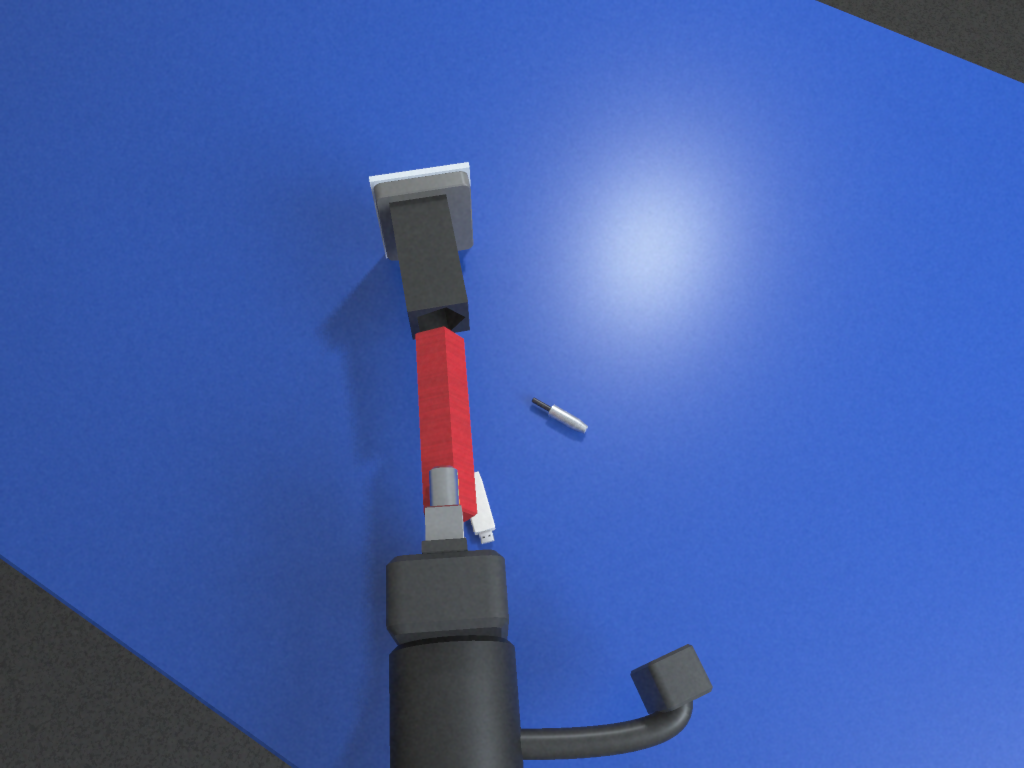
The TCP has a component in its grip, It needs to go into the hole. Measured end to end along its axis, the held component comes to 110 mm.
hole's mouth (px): (439, 321)
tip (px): (437, 338)
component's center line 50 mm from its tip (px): (442, 415)
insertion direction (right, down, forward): [-0.19, -0.88, 0.43]
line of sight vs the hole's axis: 60°
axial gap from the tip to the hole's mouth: 14.5 mm
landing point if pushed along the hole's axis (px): (434, 318)
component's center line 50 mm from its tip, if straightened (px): (451, 415)
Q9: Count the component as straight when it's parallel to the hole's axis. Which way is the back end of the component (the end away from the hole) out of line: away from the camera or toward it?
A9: Toward it
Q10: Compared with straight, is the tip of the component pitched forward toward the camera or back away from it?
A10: The tip is pitched back away from the camera.
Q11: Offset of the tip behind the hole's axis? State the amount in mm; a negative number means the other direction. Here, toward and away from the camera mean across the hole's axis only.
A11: -5.1
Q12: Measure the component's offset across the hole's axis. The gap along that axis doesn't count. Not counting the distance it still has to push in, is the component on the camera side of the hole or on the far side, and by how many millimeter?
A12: On the camera side, 5.1 mm.
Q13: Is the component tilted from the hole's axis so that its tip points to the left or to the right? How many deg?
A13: right, 6°
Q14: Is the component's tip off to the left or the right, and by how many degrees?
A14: The right, 6°
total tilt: 7°
